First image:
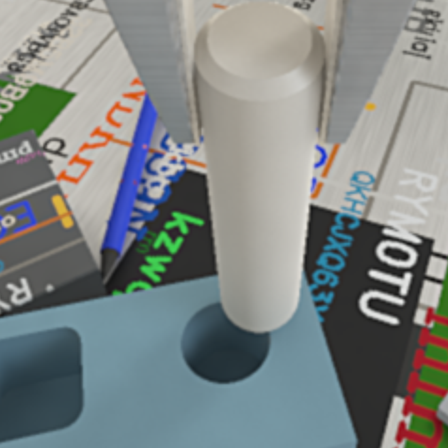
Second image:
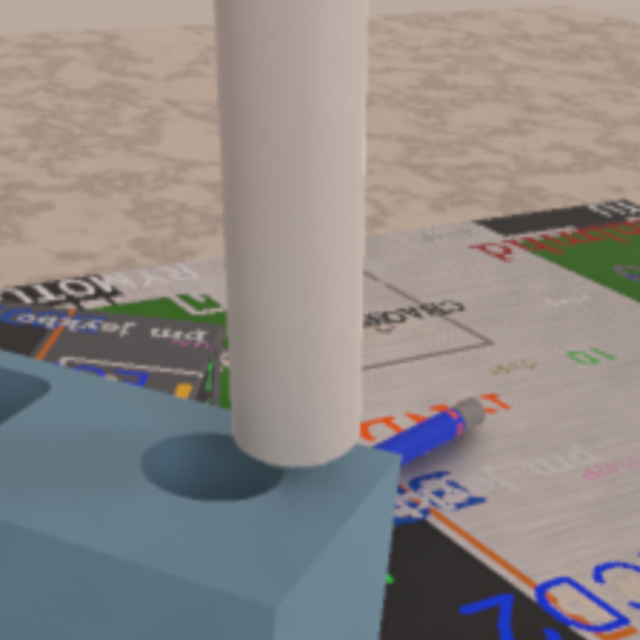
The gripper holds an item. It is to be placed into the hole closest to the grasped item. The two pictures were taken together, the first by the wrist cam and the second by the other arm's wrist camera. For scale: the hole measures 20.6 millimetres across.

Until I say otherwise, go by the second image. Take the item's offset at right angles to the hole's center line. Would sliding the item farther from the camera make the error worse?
Yes

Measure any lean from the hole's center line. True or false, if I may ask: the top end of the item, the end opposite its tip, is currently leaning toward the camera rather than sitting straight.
True

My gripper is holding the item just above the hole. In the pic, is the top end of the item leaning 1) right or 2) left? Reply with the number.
2

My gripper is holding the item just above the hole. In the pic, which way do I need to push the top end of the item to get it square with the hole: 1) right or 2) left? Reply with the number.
1

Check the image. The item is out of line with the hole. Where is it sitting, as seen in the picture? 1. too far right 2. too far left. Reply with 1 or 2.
1

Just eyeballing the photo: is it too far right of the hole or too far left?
It's too far right.
